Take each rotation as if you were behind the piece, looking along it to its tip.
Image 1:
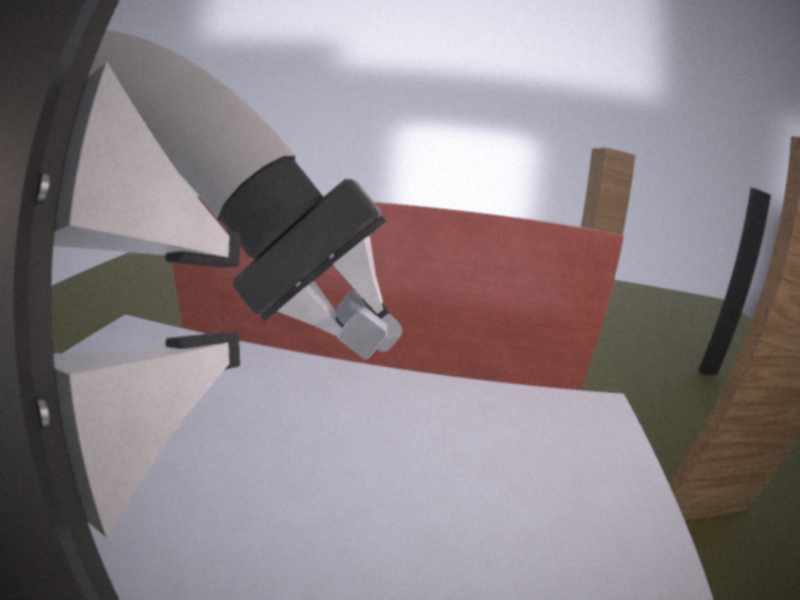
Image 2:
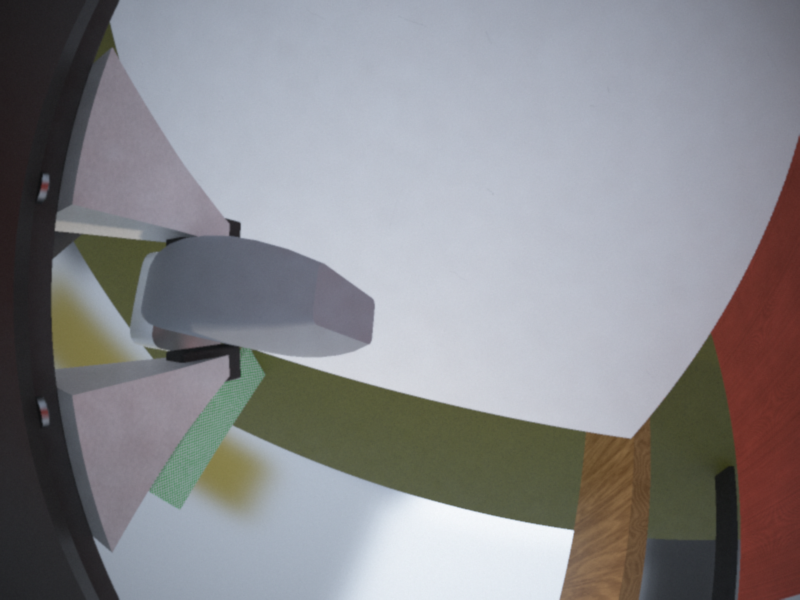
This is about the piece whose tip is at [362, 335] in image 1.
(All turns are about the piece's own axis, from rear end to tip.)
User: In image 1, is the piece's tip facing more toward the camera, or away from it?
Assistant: Toward
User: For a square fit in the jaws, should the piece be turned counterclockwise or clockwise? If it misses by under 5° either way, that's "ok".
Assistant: Counterclockwise
